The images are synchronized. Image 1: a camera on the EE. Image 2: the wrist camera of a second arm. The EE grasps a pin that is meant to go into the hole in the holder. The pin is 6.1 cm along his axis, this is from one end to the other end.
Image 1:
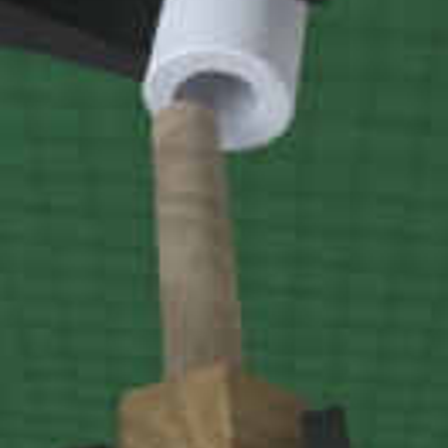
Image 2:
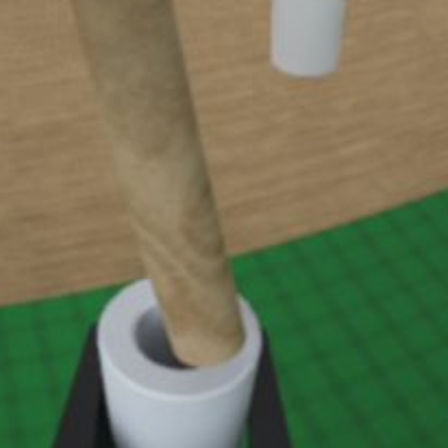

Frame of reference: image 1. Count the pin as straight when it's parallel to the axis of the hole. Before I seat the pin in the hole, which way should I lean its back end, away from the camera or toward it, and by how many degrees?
Away from the camera, by 12 degrees.
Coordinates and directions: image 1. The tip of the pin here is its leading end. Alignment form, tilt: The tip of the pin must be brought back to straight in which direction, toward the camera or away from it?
The tip must be brought back 12° toward the camera.
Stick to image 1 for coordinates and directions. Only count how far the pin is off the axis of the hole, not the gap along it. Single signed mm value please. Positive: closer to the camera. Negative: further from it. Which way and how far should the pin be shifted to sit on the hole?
2.5
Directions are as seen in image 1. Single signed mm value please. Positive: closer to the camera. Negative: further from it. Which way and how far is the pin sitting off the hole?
-2.5
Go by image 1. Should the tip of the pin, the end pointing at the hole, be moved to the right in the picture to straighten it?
Yes
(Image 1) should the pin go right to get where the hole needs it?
yes
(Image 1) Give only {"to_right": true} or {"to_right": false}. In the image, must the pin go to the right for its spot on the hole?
{"to_right": true}
